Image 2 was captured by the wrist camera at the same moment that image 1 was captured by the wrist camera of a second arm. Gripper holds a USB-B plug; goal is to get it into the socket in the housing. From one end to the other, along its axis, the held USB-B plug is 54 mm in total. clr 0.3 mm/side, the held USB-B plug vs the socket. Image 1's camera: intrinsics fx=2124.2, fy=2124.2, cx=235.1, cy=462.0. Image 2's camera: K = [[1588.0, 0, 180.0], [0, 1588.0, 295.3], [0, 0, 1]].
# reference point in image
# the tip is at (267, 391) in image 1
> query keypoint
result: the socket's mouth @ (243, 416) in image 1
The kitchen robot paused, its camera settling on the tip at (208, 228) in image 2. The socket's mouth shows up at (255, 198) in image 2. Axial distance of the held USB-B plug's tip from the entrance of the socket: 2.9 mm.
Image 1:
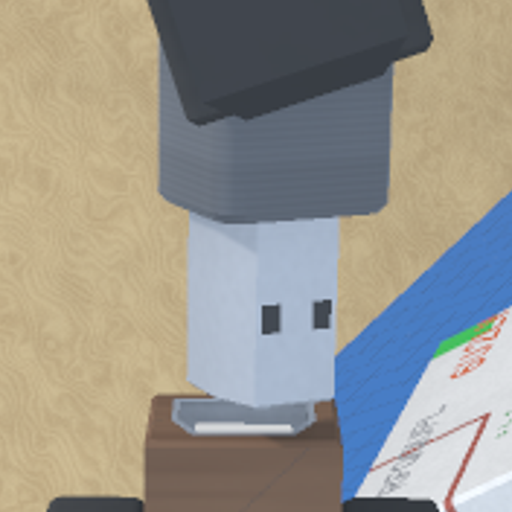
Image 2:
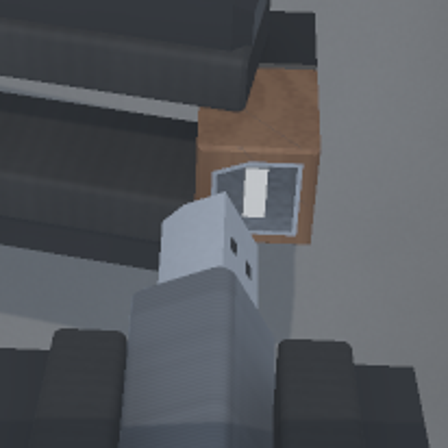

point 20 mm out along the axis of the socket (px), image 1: (245, 113)
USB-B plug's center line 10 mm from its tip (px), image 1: (271, 237)
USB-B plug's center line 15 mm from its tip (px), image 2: (203, 339)
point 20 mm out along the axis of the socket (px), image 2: (254, 345)
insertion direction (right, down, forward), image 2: [0.03, -0.71, 0.71]
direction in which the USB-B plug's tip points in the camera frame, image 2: [0.04, -0.72, 0.70]
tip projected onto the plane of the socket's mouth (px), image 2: (208, 208)
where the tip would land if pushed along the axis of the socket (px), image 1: (267, 436)
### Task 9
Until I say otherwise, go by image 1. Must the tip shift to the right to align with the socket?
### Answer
no
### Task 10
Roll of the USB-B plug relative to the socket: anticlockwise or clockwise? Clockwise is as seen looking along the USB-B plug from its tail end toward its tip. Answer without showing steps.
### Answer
anticlockwise
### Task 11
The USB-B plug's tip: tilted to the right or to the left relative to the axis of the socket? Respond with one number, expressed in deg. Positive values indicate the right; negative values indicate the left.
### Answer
-1
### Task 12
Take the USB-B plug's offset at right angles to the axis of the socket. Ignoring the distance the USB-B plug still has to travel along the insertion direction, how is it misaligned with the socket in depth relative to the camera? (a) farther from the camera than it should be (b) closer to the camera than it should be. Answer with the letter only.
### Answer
b
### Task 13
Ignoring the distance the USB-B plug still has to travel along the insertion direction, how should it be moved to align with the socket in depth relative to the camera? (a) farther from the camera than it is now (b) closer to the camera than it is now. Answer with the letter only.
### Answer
a
